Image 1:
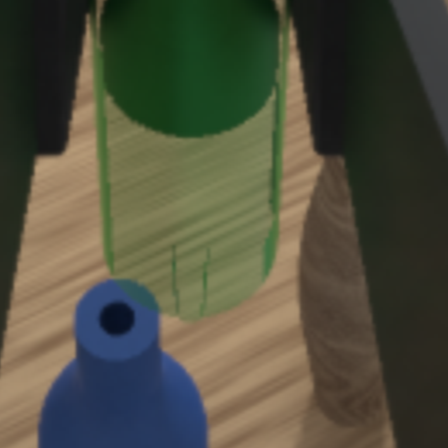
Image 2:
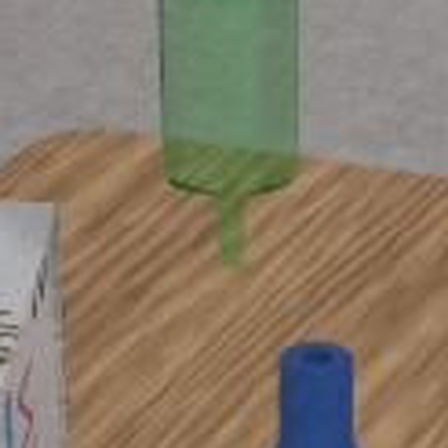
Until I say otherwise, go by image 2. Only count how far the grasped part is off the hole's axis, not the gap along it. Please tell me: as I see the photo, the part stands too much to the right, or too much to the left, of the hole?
Too much to the left
